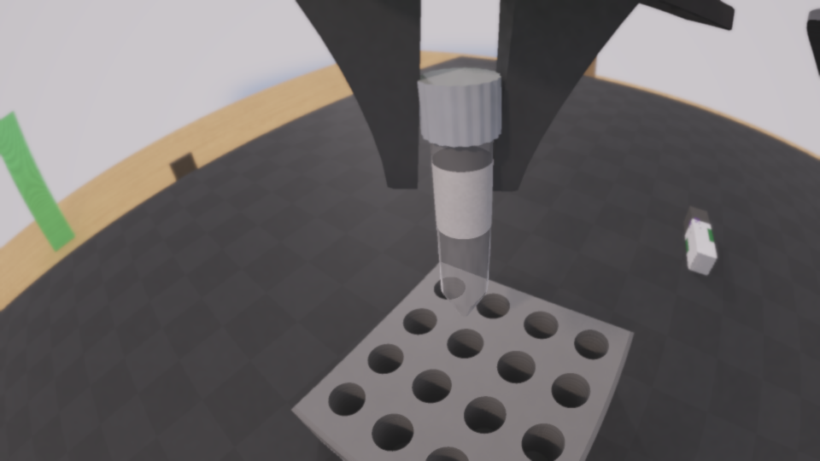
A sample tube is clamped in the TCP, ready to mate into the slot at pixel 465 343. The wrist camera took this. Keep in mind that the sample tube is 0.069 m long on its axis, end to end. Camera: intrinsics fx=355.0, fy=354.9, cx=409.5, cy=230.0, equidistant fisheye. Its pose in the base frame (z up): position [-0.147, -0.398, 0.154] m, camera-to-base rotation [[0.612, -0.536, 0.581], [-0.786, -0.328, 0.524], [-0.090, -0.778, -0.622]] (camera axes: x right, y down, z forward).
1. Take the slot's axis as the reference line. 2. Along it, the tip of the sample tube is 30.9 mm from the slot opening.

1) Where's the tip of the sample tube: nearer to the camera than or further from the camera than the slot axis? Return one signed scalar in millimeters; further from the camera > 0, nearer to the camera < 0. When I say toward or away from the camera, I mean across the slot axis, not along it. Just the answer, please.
-10
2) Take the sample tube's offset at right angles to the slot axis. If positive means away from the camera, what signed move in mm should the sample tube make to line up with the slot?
+10 mm
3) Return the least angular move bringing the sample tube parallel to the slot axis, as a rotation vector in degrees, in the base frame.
[-3, -1, 0]
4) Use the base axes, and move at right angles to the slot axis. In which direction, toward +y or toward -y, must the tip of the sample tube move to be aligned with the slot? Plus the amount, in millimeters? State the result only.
6 mm +y
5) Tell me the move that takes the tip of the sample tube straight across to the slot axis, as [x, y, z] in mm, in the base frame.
[8.2, 6.2, -0.5]
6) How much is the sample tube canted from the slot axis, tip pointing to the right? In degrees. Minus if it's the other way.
-3
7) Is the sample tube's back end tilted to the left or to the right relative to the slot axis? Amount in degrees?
3° right
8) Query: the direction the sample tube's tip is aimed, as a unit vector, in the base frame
[-0.01, -0.03, -1.00]
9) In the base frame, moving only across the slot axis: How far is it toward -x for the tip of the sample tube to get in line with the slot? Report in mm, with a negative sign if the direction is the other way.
-8
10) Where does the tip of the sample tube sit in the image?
(464, 312)
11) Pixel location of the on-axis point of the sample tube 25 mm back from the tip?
(464, 250)
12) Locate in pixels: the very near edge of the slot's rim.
(466, 358)
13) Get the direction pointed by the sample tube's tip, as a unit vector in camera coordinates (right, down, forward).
[0.10, 0.79, 0.60]
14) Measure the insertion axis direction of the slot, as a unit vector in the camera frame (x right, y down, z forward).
[0.15, 0.80, 0.58]
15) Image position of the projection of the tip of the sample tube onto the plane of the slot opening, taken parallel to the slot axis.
(467, 365)
